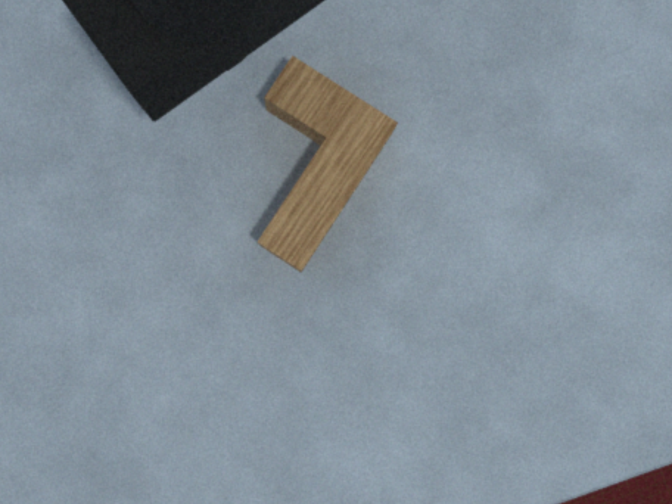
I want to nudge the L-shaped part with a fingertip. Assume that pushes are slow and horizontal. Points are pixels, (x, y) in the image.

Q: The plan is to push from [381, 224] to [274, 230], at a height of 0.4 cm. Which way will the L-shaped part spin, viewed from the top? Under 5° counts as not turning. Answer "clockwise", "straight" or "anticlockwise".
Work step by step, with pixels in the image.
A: In the image, it goes mostly left.
The center of mass is at [321, 161].
The push's line passes below the center of mass.
Pushing left, below the center of mass, turns it clockwise.
Answer: clockwise
